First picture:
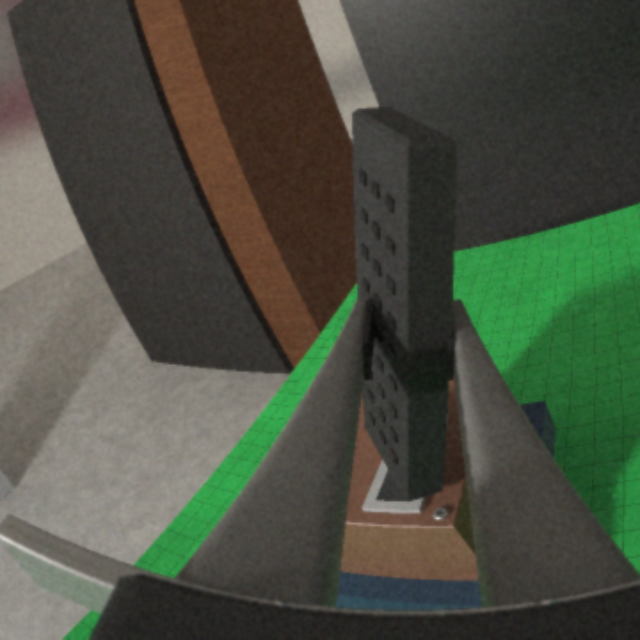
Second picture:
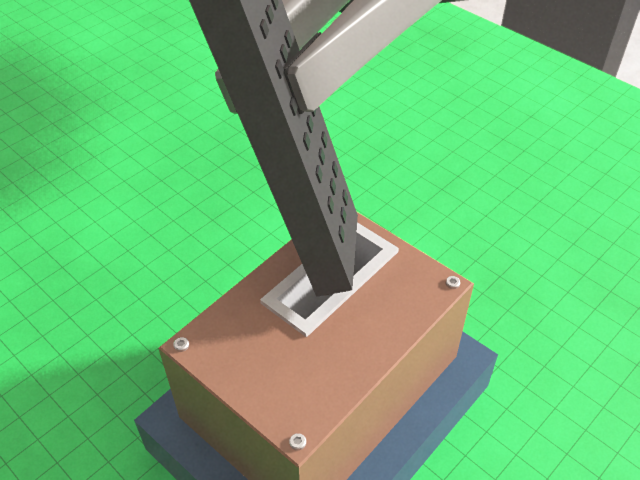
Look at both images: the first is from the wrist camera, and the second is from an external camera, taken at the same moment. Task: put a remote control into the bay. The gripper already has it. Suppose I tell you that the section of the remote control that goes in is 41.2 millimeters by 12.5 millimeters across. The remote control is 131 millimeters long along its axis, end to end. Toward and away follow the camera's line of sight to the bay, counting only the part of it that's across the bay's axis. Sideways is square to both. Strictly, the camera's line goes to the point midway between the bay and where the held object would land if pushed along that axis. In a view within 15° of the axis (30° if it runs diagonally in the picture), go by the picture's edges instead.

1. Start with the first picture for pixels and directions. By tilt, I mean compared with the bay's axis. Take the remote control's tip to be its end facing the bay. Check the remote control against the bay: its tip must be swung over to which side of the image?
Right
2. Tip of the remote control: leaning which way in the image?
Left
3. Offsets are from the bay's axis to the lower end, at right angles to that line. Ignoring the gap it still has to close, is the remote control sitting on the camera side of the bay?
Yes
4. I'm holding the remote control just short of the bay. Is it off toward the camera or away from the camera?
It's off toward the camera.
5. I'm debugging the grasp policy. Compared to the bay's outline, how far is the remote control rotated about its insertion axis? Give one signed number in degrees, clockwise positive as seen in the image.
-38°
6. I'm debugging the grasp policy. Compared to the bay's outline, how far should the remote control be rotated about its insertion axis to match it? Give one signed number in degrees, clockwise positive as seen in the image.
38°
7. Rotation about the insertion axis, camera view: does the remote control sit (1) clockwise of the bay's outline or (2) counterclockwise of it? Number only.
2
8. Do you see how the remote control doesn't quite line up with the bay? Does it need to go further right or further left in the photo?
It needs to go further right.
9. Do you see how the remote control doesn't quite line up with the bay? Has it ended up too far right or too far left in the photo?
It's ended up too far left.
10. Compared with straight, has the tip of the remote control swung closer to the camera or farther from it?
farther
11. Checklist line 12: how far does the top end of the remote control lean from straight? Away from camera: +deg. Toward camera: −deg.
-10°
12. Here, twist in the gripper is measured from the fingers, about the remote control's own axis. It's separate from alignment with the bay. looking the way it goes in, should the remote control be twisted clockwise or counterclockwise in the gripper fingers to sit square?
clockwise
